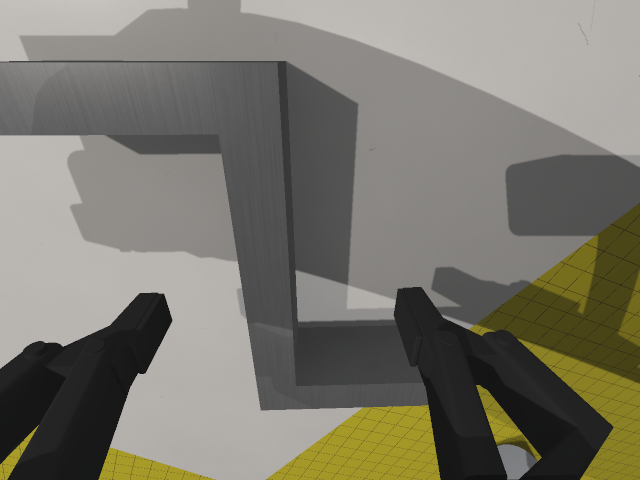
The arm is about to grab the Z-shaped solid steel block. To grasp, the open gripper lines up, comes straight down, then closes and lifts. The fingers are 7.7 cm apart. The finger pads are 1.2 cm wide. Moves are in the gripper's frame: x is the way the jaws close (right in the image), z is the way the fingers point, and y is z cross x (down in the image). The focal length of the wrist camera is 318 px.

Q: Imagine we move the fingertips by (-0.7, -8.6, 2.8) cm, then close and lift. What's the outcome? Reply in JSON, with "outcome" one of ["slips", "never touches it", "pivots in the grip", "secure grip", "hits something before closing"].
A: {"outcome": "never touches it"}

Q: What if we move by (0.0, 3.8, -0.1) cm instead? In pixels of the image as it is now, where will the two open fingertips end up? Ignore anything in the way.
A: (191, 380) and (384, 375)

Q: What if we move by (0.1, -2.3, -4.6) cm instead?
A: (49, 382) and (475, 370)

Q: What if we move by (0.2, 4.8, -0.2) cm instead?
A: (198, 399) and (386, 393)
